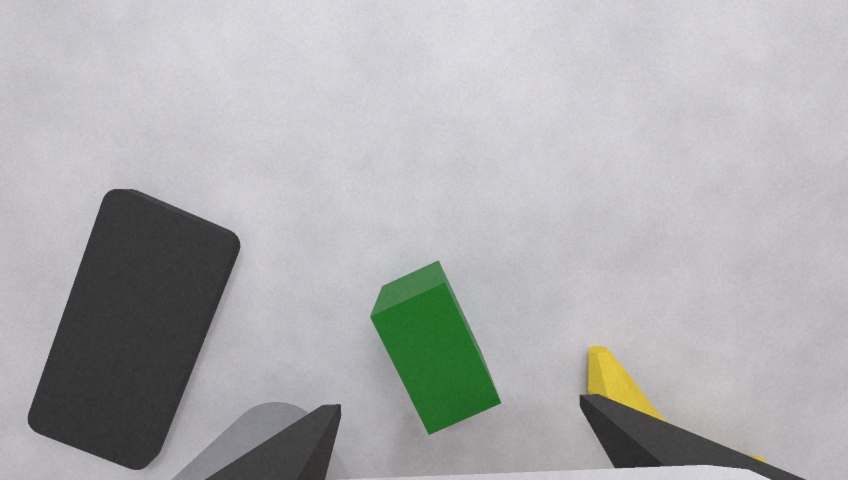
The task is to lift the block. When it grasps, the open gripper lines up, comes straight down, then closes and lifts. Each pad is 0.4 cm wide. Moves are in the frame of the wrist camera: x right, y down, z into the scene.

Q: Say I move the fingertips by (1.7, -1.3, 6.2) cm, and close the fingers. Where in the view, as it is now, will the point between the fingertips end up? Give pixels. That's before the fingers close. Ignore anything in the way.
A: (484, 319)

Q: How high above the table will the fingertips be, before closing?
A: 2.5 cm

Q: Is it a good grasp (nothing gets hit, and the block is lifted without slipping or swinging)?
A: No
